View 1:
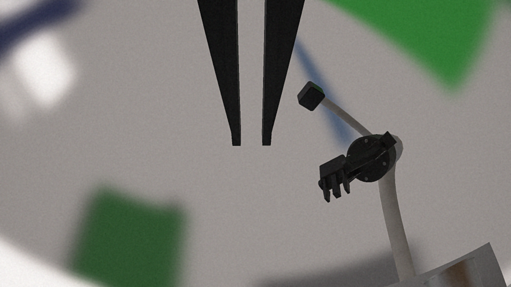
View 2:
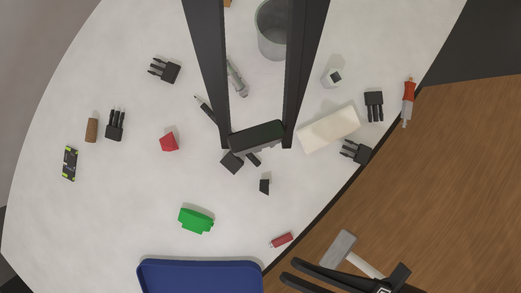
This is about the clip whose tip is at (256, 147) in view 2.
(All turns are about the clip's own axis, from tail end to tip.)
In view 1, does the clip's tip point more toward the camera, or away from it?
Toward
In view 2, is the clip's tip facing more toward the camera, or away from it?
Away
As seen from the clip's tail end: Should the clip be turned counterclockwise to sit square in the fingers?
No
